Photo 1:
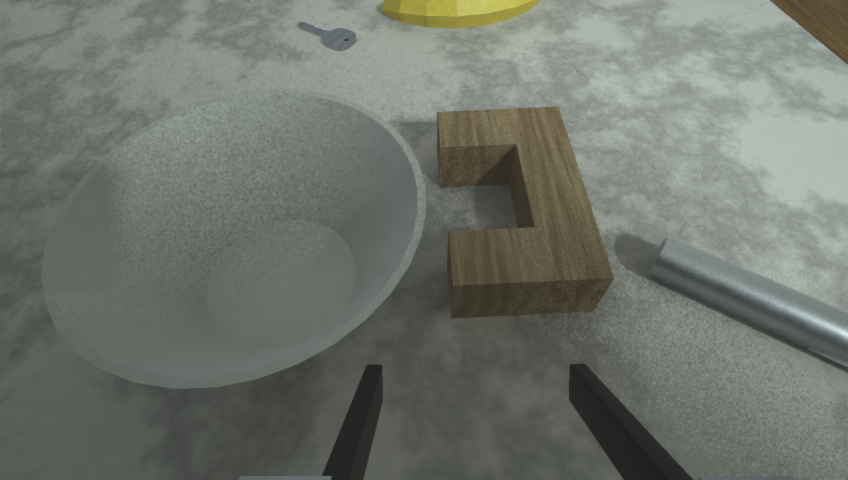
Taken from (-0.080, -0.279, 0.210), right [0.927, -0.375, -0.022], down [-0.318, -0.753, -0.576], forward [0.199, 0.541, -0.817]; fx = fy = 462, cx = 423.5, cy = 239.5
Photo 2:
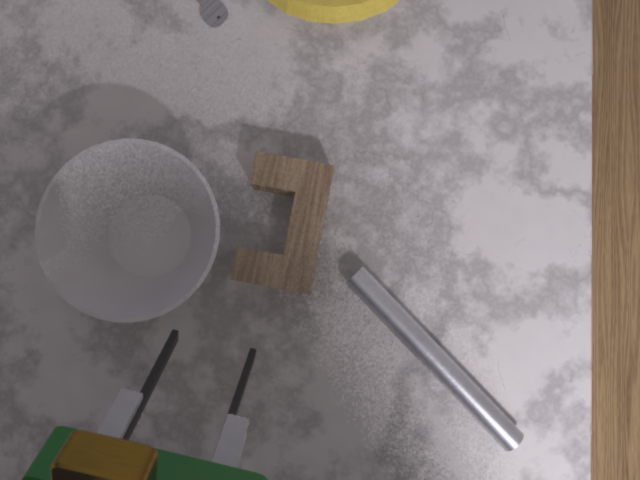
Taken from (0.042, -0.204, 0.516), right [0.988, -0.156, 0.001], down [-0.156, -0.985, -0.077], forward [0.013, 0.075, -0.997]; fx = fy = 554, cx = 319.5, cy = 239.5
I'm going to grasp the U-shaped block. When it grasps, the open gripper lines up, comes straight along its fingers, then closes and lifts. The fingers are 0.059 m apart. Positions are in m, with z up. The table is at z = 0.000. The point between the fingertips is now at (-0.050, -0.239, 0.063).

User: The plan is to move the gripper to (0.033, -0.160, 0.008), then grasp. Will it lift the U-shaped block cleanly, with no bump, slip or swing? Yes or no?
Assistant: No

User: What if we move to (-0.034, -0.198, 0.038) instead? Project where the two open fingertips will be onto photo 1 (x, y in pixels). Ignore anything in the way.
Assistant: (392, 296) and (533, 295)

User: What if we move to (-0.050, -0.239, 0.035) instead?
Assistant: (390, 406) and (550, 406)

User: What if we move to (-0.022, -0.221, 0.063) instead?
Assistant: (439, 304) and (607, 303)
